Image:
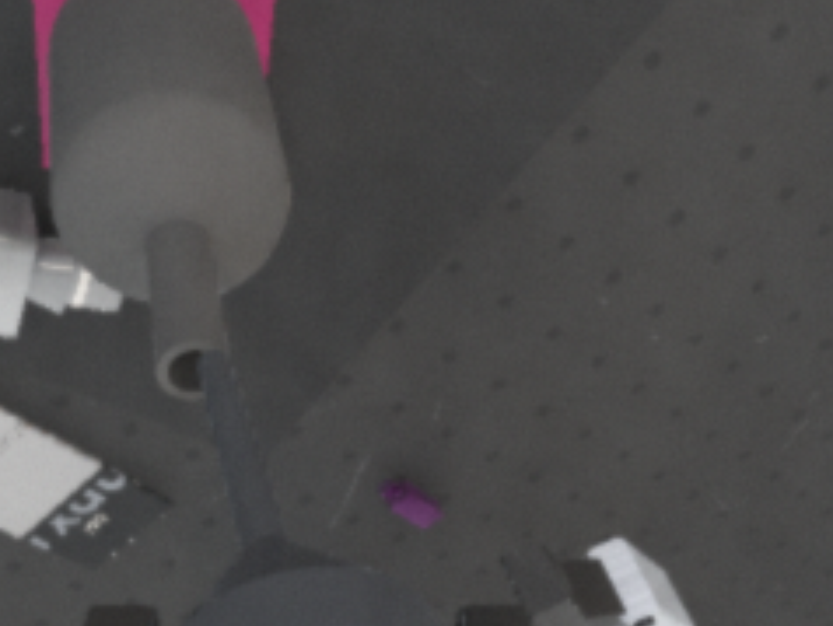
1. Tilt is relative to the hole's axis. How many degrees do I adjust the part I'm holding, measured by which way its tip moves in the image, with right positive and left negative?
4°
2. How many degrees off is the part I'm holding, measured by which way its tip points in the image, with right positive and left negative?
-4°
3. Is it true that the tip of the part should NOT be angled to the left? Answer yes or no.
yes
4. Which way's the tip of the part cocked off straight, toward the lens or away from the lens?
Away
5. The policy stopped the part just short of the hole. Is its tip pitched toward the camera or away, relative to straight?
Its tip is pitched away from the camera.
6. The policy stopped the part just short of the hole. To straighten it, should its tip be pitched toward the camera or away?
Its tip should be pitched toward the camera.
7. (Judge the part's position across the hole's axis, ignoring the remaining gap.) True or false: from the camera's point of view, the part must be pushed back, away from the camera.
True
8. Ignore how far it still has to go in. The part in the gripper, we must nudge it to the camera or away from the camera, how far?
Away from the camera, 2 mm.
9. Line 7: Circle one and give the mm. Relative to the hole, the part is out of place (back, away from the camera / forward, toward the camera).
Forward, toward the camera, 2 mm
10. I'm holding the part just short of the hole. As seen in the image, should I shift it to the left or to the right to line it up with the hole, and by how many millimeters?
To the left, 4 mm
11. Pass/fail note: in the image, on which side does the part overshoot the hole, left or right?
Right
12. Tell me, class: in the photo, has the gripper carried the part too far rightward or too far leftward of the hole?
It has carried it too far rightward.
